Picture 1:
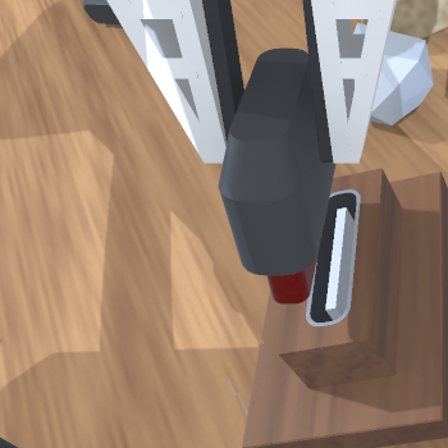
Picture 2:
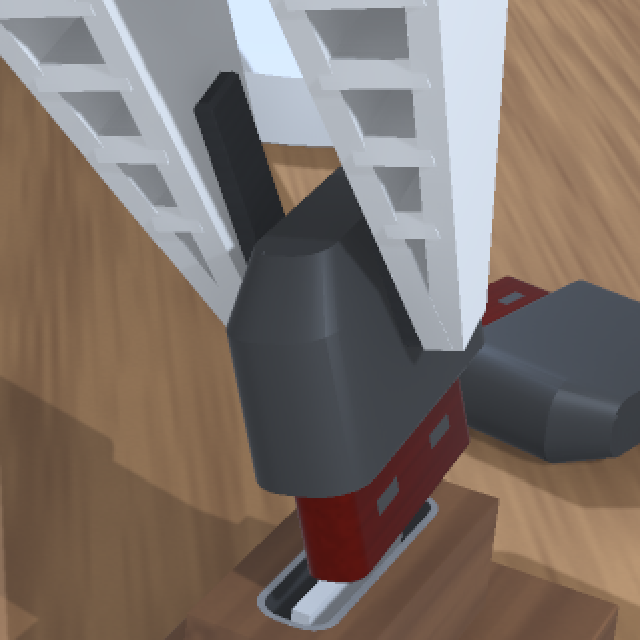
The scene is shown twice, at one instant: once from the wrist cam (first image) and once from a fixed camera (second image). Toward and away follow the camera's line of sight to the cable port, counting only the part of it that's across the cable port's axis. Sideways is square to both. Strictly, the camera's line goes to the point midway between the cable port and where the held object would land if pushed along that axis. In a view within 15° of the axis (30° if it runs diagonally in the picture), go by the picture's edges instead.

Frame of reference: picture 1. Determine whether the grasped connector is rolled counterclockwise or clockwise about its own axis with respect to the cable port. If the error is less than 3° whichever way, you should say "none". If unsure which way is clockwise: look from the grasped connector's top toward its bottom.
none
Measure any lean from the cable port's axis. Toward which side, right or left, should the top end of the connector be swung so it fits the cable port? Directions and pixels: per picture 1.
left
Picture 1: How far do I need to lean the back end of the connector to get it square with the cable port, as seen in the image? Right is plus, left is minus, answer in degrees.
-15.7°
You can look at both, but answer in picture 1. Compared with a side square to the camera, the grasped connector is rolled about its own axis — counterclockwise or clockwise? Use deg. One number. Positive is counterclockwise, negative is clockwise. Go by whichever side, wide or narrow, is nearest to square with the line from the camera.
-17.2
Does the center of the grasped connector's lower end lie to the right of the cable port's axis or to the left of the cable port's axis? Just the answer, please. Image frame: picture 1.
Left
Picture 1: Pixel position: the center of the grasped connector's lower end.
(303, 241)
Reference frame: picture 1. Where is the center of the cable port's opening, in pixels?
(334, 253)
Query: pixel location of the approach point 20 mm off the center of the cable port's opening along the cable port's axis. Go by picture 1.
(288, 181)
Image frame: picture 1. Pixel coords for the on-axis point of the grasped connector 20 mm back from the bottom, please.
(284, 153)
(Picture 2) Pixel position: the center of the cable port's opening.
(351, 552)
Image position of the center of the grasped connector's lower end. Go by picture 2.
(393, 505)
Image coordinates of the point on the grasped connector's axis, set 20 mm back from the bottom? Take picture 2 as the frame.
(358, 317)
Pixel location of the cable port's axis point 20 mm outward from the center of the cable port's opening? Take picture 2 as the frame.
(373, 367)
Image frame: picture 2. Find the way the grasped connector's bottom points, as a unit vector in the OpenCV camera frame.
[0.20, 0.96, 0.20]
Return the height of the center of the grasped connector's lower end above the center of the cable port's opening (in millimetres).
6
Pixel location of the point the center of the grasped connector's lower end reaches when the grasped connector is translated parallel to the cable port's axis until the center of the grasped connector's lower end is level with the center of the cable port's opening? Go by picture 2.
(387, 559)
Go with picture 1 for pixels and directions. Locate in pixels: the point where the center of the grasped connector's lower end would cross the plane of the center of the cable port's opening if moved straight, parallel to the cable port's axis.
(316, 260)
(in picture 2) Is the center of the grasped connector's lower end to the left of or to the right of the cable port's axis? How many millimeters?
4 mm right
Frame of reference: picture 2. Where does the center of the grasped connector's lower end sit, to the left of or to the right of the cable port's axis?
Right
